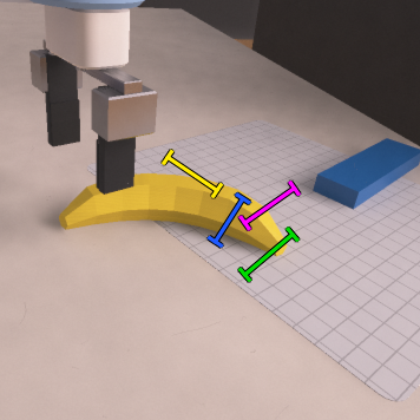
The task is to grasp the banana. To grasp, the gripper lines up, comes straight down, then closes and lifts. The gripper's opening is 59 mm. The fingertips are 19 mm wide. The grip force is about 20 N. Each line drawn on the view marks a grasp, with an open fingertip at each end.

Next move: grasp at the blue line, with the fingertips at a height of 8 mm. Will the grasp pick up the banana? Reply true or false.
true
